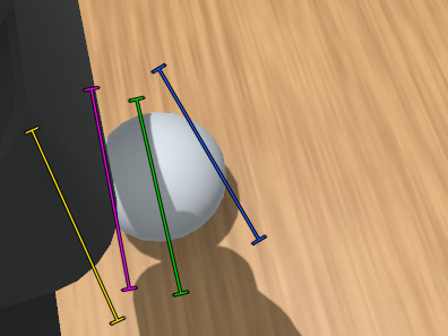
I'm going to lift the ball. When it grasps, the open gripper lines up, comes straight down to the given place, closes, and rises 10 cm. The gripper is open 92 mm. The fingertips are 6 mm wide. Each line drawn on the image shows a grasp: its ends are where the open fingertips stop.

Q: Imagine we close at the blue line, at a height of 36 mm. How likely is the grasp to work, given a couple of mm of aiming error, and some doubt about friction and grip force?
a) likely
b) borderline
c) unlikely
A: c
